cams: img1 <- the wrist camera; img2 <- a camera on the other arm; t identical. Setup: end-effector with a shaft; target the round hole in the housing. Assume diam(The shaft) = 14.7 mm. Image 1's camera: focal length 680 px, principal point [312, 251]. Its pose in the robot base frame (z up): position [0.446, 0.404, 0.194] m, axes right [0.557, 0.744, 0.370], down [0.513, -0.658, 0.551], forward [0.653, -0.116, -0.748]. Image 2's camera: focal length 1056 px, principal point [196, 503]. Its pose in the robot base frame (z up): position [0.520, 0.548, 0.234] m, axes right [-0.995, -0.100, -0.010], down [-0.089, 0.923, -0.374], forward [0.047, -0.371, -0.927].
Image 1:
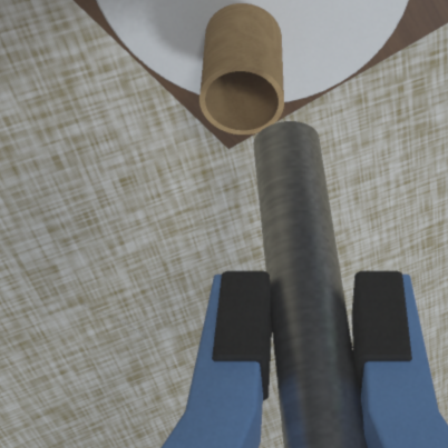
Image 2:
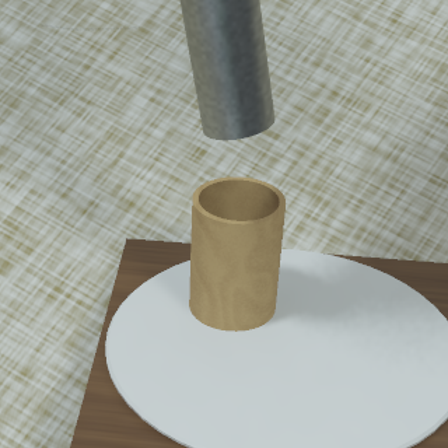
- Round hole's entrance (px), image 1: [242, 102]
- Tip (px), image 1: [286, 142]
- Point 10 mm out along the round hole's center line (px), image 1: [241, 127]
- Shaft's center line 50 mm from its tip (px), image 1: [314, 356]
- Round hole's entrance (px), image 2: [239, 199]
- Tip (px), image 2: [238, 124]
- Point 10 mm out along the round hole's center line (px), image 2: [241, 158]
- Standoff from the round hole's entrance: 23.4 mm
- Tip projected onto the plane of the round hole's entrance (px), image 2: [232, 228]
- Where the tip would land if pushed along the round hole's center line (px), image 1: [283, 79]

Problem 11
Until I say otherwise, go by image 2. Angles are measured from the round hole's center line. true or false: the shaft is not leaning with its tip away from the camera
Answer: true

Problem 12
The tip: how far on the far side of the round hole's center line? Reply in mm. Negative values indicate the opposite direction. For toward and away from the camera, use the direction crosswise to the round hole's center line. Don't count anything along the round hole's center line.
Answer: -12.4

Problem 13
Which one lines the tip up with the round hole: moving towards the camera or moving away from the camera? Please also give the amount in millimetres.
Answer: Away, 12.4 mm
